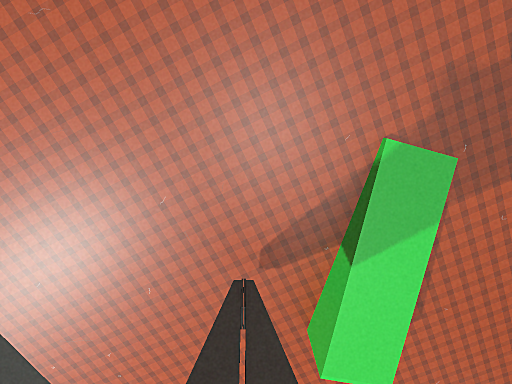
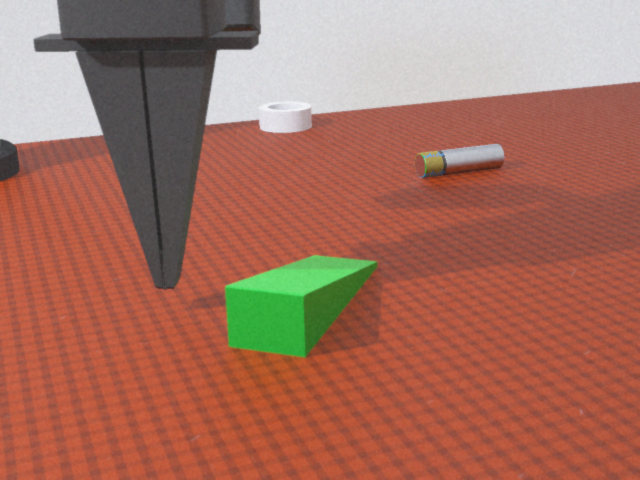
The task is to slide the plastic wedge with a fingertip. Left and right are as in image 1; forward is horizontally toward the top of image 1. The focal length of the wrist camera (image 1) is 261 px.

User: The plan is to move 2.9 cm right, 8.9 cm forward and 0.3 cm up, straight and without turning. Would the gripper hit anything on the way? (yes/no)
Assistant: no

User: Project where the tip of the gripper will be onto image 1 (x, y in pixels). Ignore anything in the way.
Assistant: (319, 87)

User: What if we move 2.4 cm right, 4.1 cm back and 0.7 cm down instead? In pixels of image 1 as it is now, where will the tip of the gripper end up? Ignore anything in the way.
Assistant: (287, 342)

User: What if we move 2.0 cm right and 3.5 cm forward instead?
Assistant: (288, 219)
